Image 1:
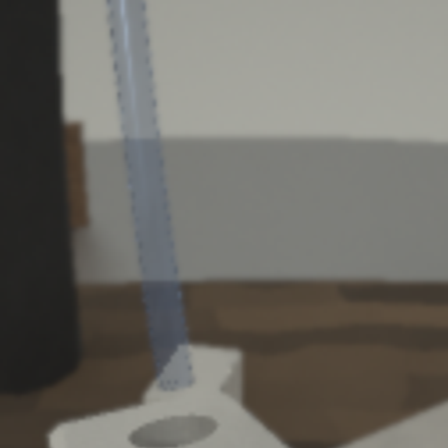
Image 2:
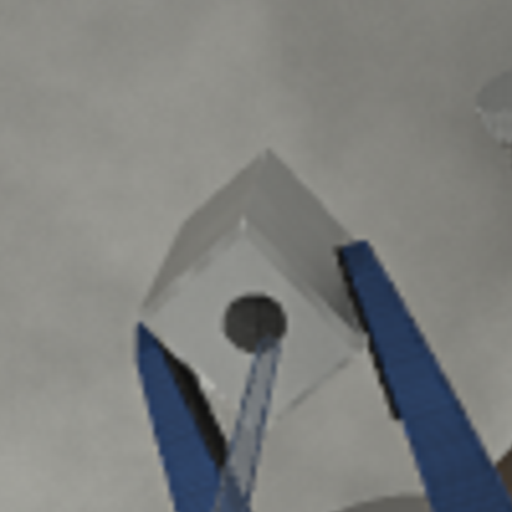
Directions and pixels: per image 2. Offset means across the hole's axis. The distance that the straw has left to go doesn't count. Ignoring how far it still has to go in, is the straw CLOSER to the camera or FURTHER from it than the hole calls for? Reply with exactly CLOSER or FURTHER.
FURTHER
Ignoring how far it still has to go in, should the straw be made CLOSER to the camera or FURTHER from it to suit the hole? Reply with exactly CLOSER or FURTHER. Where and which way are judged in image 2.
CLOSER
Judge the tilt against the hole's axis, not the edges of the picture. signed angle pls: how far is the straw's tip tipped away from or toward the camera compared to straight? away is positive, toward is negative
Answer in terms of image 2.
+2°
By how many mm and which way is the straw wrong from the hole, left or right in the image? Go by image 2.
3 mm right
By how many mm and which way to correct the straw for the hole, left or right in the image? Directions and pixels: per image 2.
3 mm left
